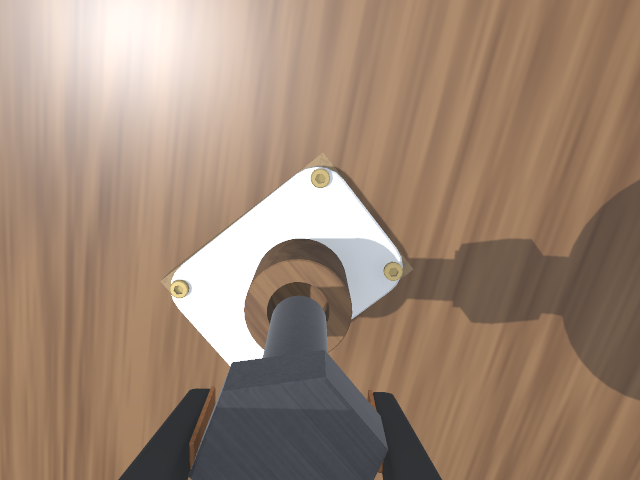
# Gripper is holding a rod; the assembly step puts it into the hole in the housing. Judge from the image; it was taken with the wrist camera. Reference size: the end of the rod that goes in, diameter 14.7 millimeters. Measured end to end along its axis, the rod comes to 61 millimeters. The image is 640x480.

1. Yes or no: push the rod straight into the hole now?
Yes. It's lined up and straight, so guide it straight in.
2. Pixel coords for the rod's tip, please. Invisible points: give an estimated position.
(298, 319)
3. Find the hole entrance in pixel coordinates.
(298, 312)
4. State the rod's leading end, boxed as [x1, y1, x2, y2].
[276, 298, 321, 340]
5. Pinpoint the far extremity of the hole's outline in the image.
(295, 341)
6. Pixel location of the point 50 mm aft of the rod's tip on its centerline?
(290, 426)
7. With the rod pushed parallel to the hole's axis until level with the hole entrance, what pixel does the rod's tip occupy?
(299, 311)
